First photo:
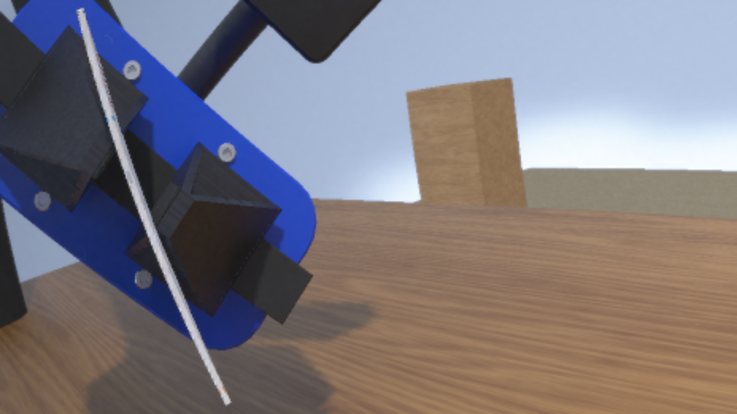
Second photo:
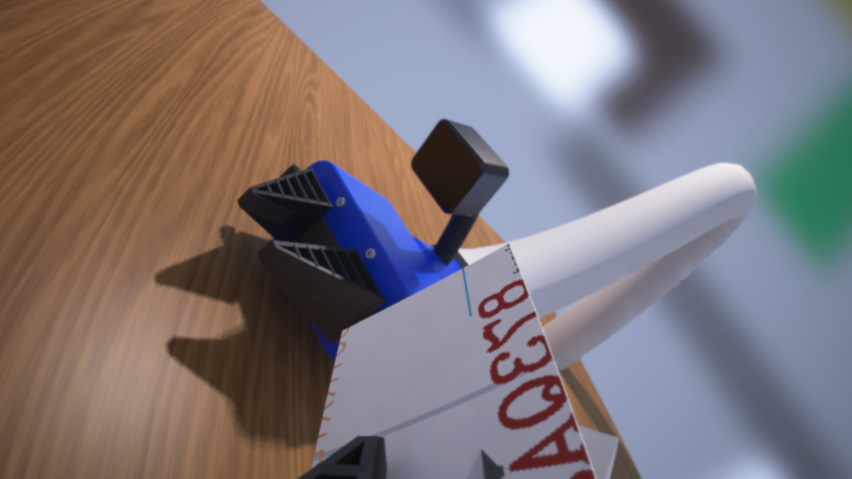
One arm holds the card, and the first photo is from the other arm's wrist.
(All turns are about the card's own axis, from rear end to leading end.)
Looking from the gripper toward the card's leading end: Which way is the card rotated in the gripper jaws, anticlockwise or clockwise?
Anticlockwise

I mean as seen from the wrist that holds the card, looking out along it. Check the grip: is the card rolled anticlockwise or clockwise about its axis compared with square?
Anticlockwise

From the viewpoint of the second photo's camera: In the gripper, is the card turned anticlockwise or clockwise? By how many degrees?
31° anticlockwise

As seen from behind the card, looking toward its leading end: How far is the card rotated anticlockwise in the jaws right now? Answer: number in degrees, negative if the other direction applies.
31
